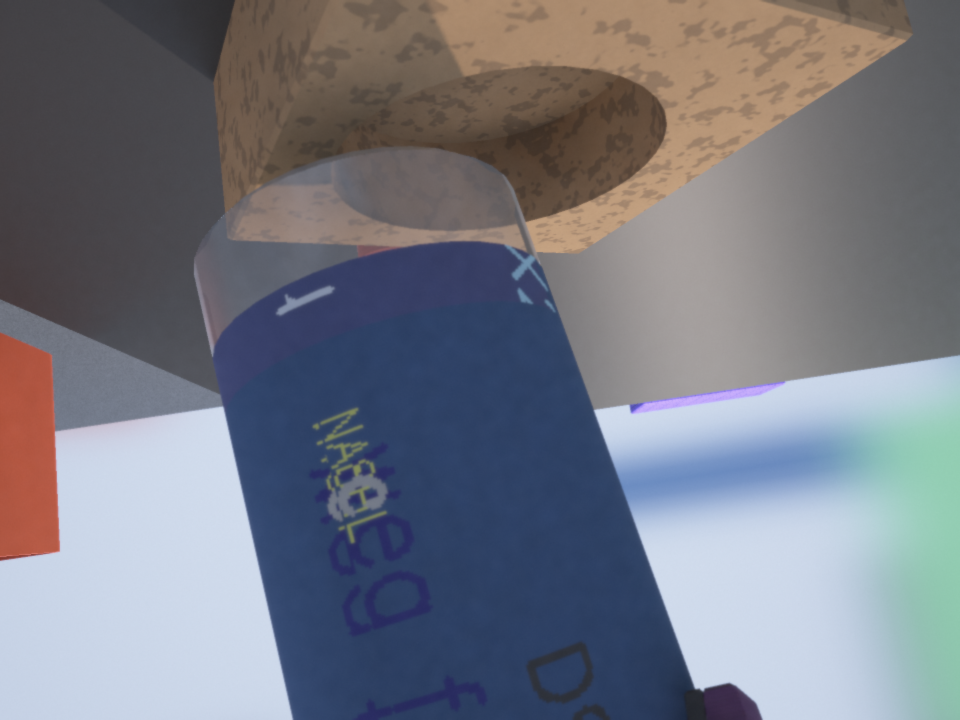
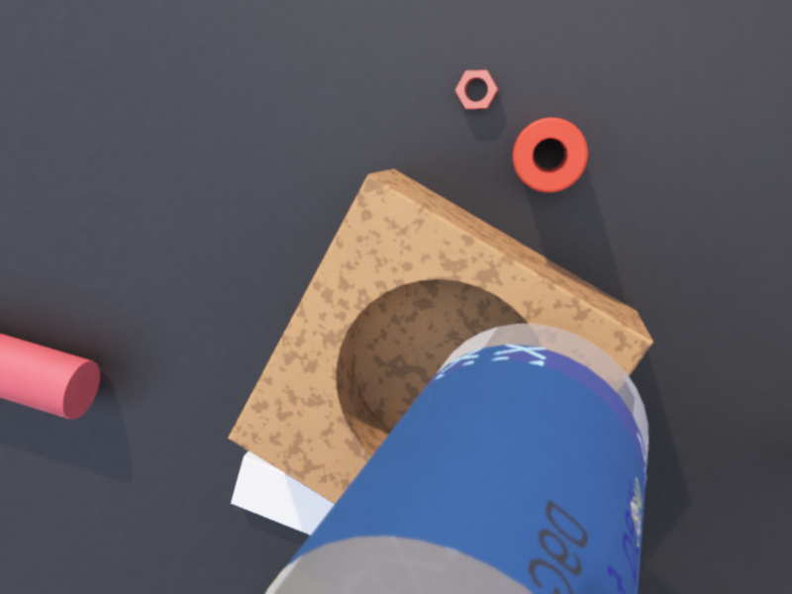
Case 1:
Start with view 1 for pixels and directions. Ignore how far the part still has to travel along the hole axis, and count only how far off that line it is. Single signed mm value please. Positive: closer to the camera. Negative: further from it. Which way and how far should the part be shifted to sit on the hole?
-3.1
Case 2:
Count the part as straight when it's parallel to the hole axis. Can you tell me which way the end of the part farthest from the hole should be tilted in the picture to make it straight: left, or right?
Left
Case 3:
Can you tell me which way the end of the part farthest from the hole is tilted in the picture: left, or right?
Right
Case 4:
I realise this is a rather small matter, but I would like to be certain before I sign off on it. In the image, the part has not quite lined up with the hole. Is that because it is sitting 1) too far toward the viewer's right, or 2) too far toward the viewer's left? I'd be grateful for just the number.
2
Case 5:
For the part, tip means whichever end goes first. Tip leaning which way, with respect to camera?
Away from the camera.
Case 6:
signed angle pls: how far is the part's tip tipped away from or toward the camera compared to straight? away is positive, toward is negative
+5.4°
